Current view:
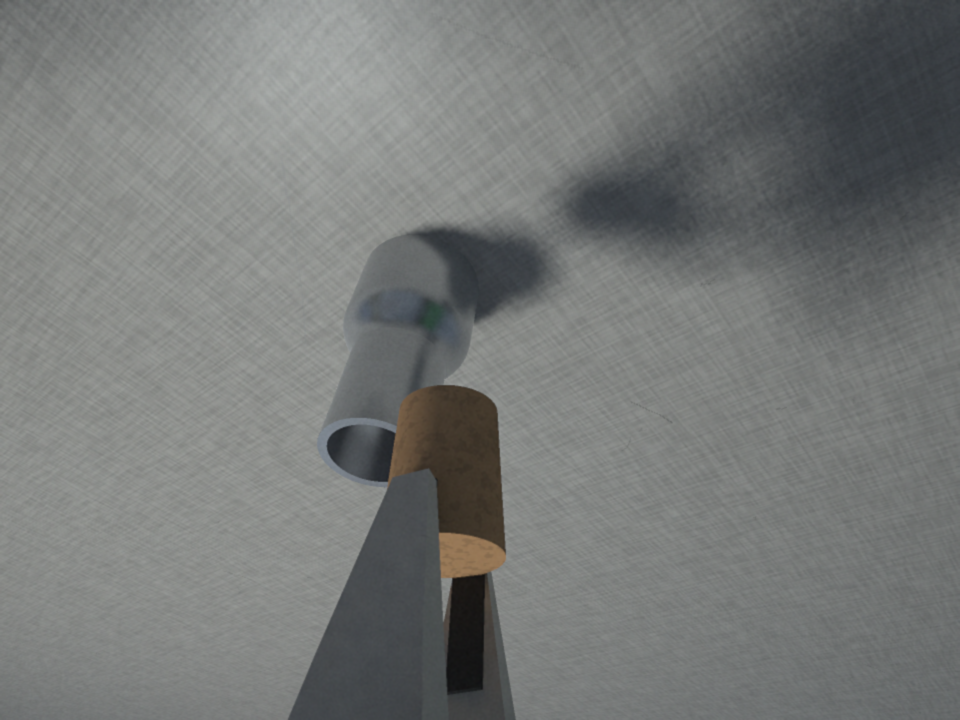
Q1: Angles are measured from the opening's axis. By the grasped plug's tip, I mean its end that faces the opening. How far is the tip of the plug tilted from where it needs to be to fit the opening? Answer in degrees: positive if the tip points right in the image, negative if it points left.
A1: -7°

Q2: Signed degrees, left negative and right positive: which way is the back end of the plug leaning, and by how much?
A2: +7°

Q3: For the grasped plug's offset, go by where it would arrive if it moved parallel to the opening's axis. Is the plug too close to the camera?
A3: Yes.

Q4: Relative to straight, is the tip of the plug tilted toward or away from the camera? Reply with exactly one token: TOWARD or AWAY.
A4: TOWARD

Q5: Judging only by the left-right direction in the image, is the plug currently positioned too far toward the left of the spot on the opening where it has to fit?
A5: No
